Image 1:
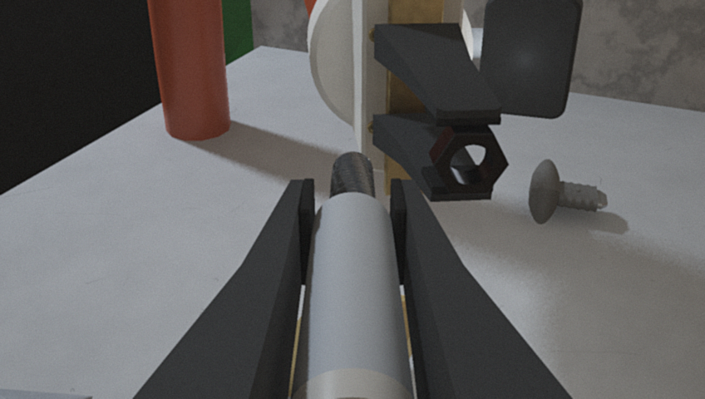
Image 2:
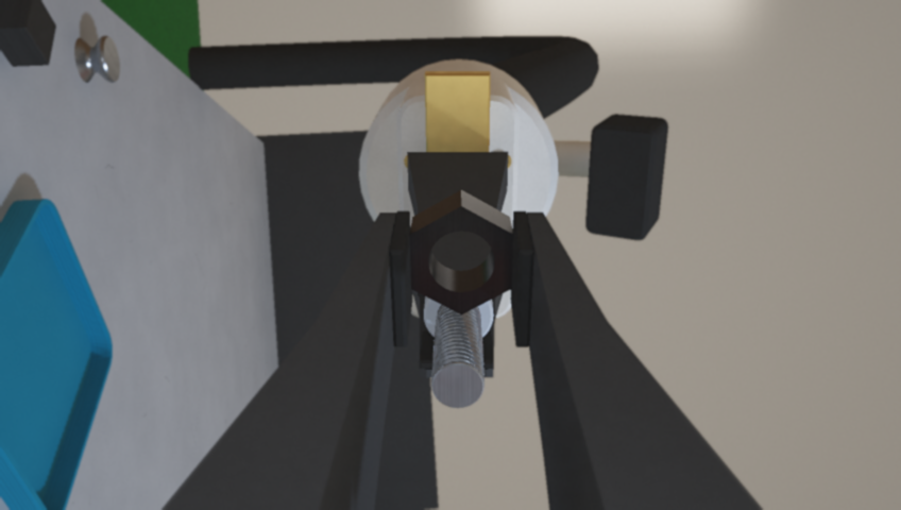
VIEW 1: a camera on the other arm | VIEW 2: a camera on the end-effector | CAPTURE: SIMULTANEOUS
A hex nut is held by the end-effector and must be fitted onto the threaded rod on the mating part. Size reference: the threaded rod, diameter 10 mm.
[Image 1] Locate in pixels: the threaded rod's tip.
[352, 169]
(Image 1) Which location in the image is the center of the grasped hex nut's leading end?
[471, 165]
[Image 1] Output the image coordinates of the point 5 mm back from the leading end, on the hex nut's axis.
[467, 157]
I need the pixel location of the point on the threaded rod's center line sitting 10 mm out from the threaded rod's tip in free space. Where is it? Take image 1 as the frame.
[352, 154]
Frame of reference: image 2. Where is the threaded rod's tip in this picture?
[457, 386]
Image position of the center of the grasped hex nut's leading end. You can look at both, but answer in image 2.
[461, 242]
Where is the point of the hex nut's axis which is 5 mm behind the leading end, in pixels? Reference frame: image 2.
[461, 253]
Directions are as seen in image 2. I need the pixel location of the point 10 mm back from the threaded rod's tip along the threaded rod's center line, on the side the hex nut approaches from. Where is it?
[457, 418]
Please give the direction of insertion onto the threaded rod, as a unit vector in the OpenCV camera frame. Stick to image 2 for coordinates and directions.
[0.01, -0.37, 0.93]
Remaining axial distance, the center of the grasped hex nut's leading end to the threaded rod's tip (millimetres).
1.3 mm
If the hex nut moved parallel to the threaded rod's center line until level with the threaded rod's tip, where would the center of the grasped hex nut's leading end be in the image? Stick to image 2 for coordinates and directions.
[461, 239]
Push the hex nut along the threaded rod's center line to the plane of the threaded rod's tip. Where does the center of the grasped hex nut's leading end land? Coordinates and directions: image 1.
[472, 167]
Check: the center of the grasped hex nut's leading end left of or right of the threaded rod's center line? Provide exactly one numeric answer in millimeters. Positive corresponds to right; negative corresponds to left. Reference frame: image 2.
0.4
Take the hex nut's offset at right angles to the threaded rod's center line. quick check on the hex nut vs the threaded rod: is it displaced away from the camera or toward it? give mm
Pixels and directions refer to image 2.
toward the camera, 28.7 mm
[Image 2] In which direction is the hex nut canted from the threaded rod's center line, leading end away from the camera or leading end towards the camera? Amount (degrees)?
Towards, 0.7°
